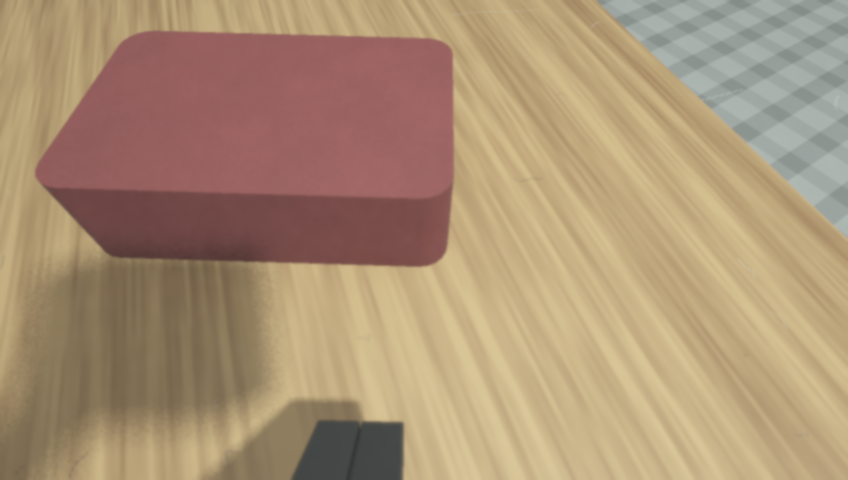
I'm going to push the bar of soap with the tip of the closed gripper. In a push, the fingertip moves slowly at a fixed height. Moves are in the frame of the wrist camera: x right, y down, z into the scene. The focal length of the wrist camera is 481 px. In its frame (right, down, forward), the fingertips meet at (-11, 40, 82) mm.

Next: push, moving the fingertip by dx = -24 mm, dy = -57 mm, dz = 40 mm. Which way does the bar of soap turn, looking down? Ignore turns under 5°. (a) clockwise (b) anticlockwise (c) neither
c
